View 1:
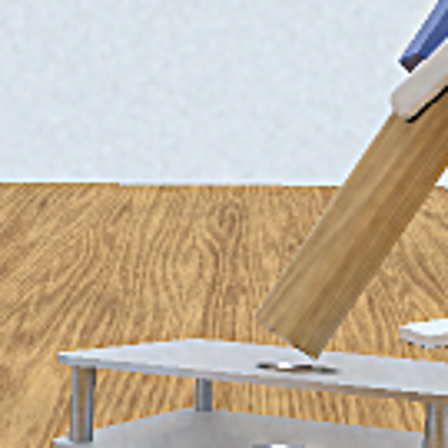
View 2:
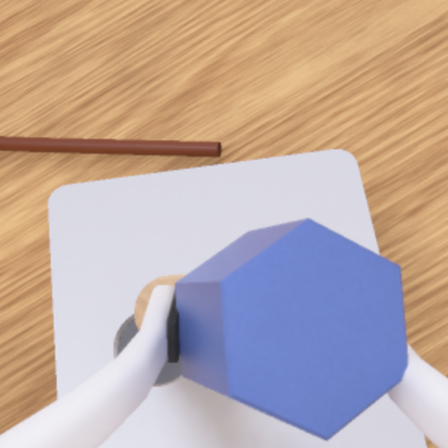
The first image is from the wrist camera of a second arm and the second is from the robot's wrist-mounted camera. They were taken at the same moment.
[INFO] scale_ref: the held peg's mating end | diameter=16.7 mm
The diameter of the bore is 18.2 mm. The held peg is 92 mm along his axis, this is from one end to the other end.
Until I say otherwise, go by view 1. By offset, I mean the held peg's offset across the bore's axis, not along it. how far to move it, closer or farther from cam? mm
closer, 6 mm

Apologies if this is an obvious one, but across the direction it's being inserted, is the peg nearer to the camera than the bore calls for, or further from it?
further

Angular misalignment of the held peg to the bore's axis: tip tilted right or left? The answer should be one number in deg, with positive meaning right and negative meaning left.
-30

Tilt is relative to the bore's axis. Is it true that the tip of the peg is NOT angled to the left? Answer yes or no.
no

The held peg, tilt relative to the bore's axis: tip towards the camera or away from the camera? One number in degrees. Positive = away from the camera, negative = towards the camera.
-6

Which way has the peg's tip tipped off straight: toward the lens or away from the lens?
Toward the lens, by 6°.
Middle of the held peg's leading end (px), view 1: (284, 338)
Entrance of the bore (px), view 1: (299, 368)
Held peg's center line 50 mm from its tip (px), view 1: (414, 146)
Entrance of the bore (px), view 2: (156, 345)
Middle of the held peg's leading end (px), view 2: (170, 312)
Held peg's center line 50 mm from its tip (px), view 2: (230, 319)
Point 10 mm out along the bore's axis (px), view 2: (151, 329)
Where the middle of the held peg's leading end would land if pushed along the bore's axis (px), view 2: (173, 322)
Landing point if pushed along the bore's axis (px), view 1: (282, 365)

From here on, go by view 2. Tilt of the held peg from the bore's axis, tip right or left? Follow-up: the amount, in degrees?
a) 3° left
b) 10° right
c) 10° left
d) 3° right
c

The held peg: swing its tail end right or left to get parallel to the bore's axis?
Left
